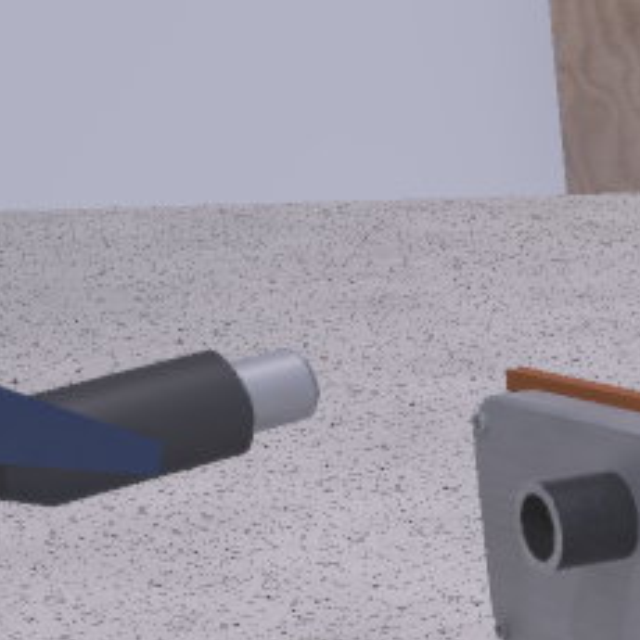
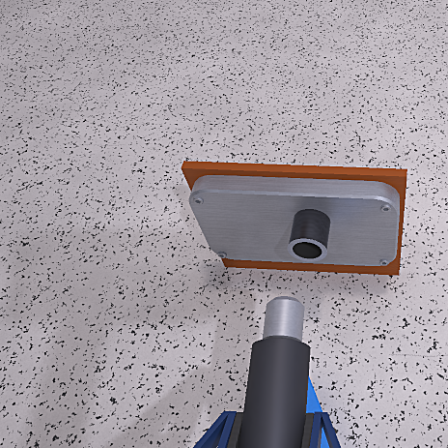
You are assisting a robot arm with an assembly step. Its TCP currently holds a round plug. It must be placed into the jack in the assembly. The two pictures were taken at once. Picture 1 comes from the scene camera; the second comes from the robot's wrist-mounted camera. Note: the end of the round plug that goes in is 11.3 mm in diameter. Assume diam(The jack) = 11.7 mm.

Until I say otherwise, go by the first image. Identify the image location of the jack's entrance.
(538, 527)
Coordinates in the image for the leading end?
(305, 380)
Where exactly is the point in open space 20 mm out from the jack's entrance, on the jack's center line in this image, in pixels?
(429, 545)
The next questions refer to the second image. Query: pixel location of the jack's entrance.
(307, 250)
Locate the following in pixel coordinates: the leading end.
(286, 301)
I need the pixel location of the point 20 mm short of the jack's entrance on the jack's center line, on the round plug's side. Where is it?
(300, 294)
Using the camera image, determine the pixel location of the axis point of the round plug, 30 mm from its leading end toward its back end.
(275, 406)
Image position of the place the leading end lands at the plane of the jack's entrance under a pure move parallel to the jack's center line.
(304, 202)
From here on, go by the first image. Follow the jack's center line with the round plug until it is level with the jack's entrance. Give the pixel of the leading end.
(526, 354)
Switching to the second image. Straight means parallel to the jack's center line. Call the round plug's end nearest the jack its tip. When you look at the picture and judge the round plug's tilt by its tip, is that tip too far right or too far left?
The tip is too far left.
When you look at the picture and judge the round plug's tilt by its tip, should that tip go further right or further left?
The tip should go further right.
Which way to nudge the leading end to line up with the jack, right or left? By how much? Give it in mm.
Right, 4.2 mm
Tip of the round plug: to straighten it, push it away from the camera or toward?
Away
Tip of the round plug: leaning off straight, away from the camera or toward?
Toward
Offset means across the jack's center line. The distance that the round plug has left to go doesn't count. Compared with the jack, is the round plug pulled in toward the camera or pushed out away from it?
Pulled in
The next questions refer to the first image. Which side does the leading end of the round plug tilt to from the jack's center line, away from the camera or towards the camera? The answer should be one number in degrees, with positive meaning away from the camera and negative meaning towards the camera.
1.6
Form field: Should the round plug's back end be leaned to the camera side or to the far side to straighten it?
The back end should be leaned 1.6° to the far side.
